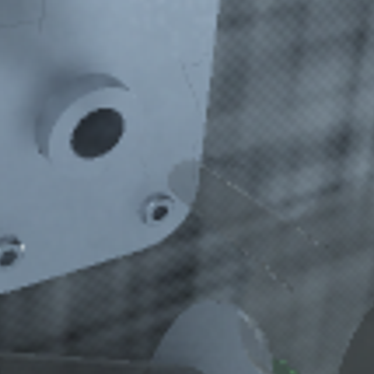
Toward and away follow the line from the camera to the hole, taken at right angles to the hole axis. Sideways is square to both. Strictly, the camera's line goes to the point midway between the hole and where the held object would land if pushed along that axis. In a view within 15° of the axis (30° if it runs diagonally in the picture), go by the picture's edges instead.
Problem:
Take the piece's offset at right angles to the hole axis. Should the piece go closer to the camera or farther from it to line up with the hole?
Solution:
Closer
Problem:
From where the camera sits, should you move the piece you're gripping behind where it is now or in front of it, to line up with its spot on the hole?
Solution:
In front
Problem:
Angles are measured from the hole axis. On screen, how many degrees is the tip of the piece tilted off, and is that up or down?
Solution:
5°, down
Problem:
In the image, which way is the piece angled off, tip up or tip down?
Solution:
Tip down
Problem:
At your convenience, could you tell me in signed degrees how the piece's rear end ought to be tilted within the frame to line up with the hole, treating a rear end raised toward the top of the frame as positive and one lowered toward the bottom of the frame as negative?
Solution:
-5°
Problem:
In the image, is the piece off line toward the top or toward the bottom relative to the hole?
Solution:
Toward the top
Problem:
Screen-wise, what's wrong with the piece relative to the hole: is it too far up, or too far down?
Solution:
It's too far up on the screen.
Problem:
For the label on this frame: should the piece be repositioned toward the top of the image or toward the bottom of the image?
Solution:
Bottom
